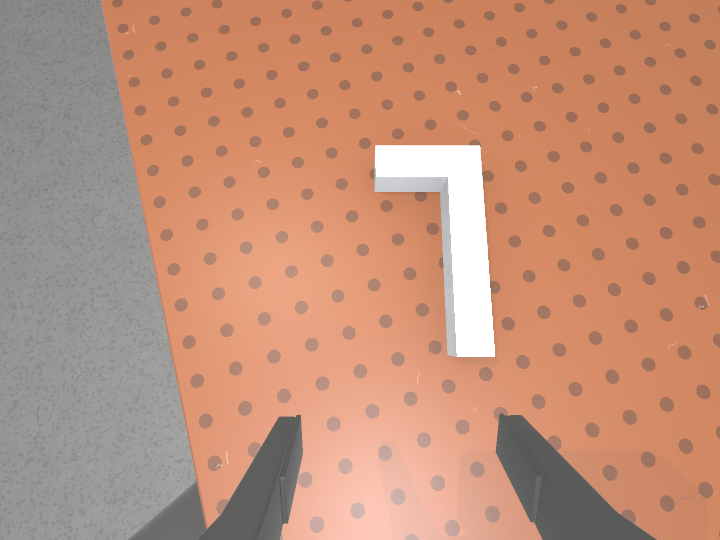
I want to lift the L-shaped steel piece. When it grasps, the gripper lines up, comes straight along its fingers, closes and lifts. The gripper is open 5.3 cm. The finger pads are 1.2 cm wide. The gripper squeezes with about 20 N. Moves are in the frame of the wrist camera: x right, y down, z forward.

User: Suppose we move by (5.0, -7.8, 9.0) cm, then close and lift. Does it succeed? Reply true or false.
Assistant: true

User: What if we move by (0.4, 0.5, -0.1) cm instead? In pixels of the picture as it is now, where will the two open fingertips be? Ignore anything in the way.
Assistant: (317, 452) and (513, 451)

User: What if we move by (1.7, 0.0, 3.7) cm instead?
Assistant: (364, 388) and (504, 387)

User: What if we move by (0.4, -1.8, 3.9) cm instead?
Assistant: (329, 339) and (468, 338)

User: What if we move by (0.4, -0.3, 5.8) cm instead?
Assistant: (333, 365) and (454, 364)

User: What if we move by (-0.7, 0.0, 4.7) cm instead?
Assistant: (304, 379) and (434, 378)

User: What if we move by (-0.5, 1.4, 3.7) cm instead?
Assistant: (304, 425) and (445, 424)

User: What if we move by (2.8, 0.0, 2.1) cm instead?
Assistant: (397, 403) and (558, 402)
